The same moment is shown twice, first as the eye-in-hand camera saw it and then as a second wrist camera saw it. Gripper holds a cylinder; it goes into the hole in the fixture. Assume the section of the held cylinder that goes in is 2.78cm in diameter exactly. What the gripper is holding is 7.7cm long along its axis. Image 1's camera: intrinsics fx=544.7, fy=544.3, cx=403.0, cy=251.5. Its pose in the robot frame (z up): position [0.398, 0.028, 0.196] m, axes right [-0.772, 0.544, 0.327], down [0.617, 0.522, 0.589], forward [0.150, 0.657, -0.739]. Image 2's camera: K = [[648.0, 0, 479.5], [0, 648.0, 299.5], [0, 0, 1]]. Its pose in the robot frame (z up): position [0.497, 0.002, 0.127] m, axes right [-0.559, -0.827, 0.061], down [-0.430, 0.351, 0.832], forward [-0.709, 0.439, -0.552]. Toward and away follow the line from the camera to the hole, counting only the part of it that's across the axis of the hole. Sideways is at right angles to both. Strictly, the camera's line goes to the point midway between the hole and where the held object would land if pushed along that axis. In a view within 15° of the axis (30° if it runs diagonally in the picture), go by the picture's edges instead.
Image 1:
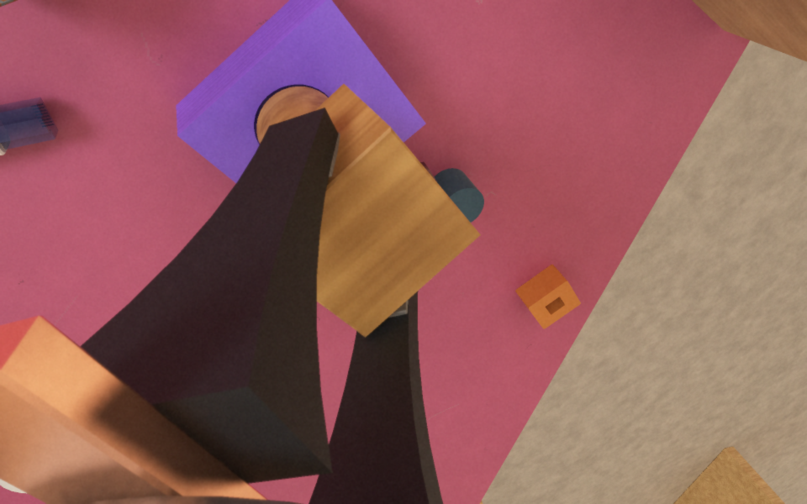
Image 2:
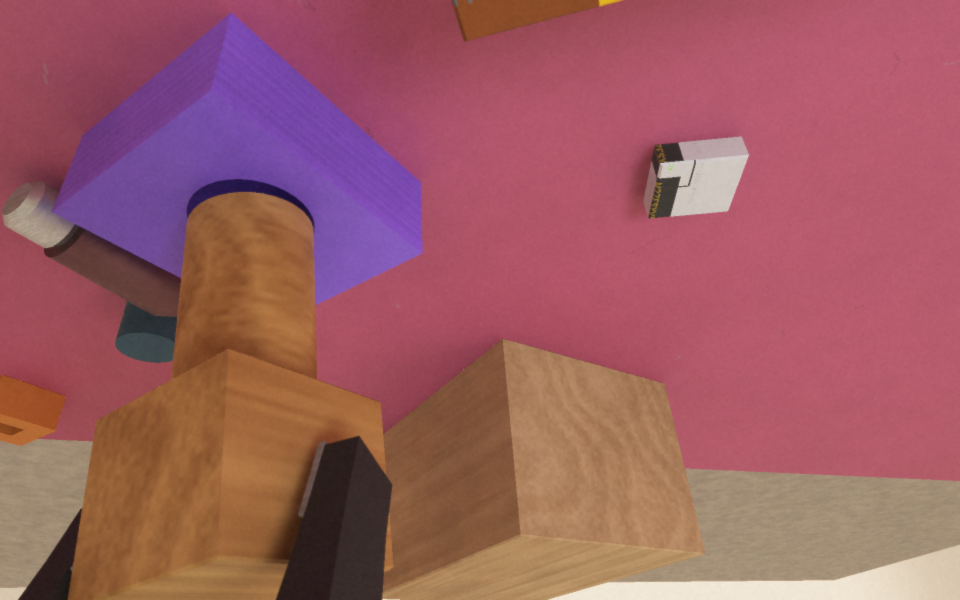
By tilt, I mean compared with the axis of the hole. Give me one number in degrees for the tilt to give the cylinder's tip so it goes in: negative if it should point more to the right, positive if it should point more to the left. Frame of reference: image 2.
-6°
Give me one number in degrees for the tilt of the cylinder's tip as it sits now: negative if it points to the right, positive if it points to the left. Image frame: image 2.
+6°
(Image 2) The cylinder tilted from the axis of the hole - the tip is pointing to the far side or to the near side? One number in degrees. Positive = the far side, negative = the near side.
-1
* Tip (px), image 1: (299, 128)
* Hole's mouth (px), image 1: (297, 126)
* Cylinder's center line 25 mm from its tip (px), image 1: (318, 156)
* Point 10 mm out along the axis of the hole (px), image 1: (303, 139)
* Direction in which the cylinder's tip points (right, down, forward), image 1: [-0.37, -0.51, 0.78]
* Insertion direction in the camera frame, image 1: [-0.33, -0.59, 0.74]
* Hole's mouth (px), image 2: (252, 222)
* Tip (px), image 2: (252, 231)
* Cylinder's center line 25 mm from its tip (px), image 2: (248, 325)
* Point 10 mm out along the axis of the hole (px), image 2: (246, 256)
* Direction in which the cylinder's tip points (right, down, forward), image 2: [-0.15, -0.85, 0.51]
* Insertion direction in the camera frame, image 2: [-0.06, -0.83, 0.55]
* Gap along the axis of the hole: 2.8 mm
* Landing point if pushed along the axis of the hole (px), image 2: (253, 222)
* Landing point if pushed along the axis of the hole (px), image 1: (298, 125)
